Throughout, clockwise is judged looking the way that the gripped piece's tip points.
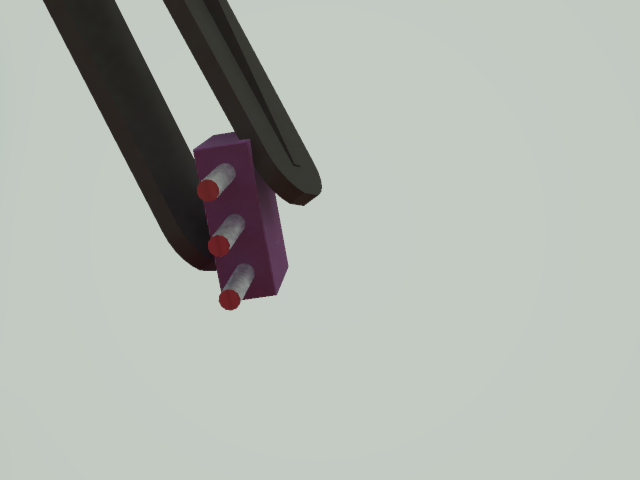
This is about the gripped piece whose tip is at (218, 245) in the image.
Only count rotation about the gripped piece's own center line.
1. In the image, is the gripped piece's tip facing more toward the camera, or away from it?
Toward
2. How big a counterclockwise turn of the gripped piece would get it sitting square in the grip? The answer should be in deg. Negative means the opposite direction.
-29
